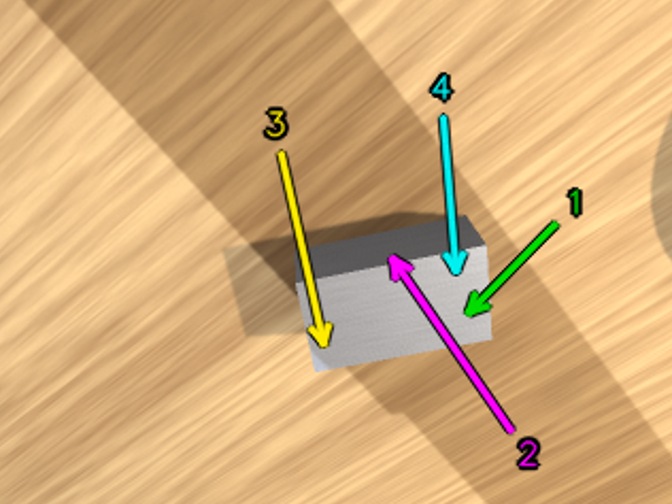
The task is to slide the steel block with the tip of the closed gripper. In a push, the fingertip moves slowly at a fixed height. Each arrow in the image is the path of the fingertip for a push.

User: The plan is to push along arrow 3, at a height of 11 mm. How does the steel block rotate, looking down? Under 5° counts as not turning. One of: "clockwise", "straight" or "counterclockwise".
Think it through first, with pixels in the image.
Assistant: The push goes from [281, 153] to [323, 343].
In the image, it goes mostly down.
The center of mass is at [390, 293]. Projected to the push's height, it's at [389, 289].
The push's line passes left of the center of mass.
Pushing down, left of the center of mass, turns it counterclockwise.
Answer: counterclockwise
